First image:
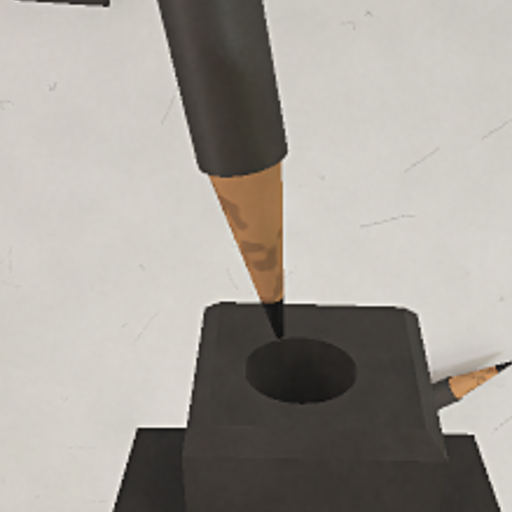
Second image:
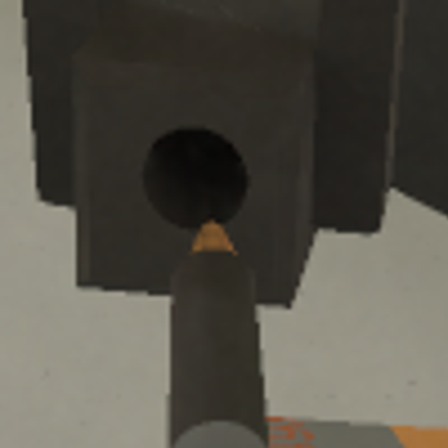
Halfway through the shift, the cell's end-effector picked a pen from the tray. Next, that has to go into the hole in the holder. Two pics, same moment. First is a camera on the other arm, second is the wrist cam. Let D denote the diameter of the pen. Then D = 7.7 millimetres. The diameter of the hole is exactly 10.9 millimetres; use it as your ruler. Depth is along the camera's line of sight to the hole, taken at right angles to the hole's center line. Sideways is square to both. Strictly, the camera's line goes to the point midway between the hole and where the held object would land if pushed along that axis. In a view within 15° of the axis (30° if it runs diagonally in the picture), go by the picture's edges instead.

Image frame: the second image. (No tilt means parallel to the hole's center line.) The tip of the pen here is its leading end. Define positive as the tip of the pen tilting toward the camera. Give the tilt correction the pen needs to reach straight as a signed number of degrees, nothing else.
6
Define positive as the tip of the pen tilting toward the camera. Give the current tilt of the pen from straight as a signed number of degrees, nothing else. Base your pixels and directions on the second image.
-6
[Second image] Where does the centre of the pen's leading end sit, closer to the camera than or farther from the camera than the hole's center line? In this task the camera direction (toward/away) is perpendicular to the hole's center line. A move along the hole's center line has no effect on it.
farther
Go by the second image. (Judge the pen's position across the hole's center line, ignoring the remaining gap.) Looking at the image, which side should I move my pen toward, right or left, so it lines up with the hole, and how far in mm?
Left, 3.2 mm
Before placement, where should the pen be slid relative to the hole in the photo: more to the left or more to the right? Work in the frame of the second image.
It should be slid more to the left.
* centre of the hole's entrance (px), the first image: [300, 369]
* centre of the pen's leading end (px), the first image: [279, 336]
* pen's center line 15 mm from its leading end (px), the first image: [250, 192]
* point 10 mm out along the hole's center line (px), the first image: [304, 276]
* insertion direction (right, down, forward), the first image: [-0.05, 0.77, 0.64]
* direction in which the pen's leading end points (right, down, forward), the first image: [0.14, 0.74, 0.65]
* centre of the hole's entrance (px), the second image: [194, 179]
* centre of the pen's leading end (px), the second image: [211, 217]
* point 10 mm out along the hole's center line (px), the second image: [175, 215]
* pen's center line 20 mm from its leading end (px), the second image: [213, 295]
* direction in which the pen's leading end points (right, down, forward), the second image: [-0.02, -0.52, 0.85]
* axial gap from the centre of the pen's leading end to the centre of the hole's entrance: 1.6 mm
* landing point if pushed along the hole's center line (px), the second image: [214, 211]
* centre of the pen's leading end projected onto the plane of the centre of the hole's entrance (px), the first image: [279, 349]
